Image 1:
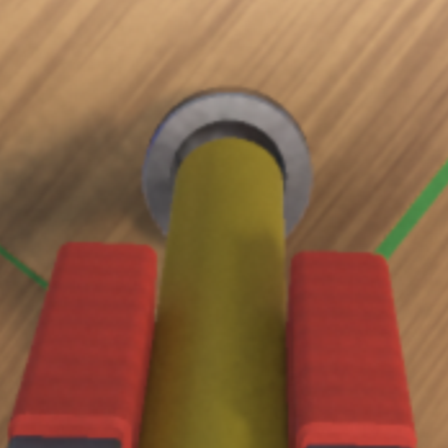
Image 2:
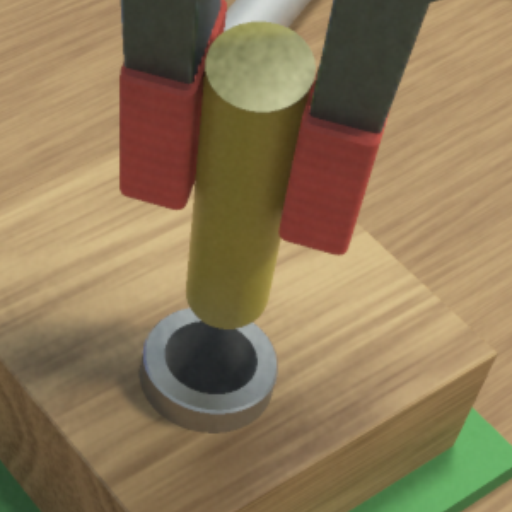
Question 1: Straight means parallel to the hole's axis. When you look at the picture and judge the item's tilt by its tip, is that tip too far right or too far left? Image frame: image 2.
The tip is too far right.
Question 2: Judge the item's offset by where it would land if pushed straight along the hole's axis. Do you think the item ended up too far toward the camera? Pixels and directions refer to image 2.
No
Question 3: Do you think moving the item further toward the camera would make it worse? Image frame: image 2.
No
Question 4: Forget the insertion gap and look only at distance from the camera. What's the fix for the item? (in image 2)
Move it toward the camera.
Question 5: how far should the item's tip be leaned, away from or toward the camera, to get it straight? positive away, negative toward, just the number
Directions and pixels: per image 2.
-15°
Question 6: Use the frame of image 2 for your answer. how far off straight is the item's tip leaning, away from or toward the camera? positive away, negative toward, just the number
+15°
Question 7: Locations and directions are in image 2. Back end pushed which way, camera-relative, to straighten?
Away from the camera.
